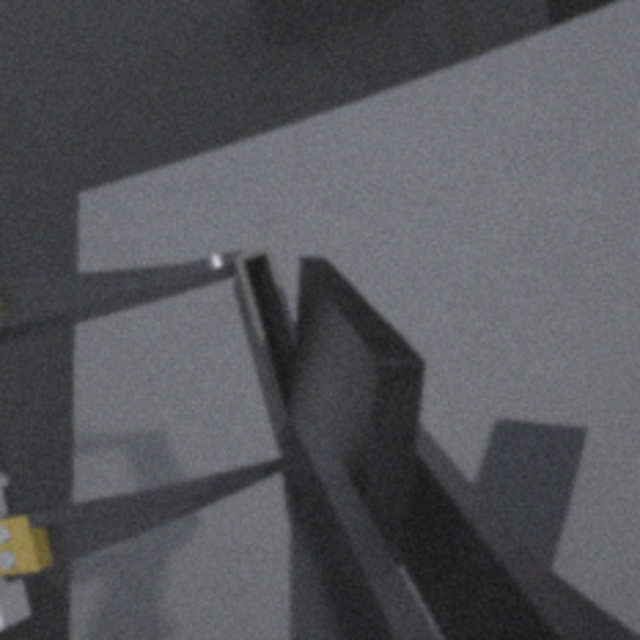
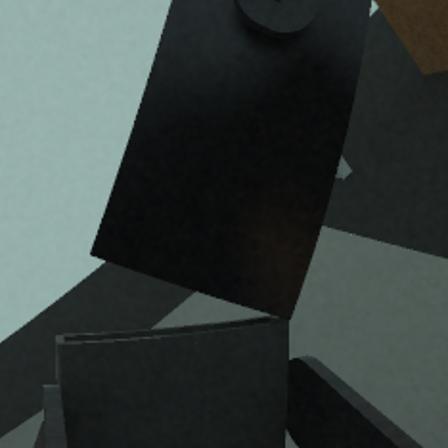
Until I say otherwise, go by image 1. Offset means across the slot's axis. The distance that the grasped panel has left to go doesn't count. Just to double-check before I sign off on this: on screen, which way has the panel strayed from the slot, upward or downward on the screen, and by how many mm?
Downward, 4.1 mm

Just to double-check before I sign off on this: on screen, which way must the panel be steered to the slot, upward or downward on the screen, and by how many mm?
Upward, 4.1 mm

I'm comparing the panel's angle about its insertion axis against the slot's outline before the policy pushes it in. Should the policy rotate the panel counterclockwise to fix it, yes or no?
Yes.

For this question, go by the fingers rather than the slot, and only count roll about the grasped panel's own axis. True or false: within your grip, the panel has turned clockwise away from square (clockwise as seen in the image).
True

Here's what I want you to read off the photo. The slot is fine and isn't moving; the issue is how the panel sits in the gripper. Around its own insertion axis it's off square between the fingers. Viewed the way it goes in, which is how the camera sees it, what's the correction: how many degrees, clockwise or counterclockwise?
6 degrees counterclockwise

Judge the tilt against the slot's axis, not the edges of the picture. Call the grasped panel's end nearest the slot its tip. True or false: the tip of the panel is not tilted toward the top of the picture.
False

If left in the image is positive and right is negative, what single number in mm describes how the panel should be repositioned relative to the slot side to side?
+5.3 mm

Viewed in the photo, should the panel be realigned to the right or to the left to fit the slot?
Left

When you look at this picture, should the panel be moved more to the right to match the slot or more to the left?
left
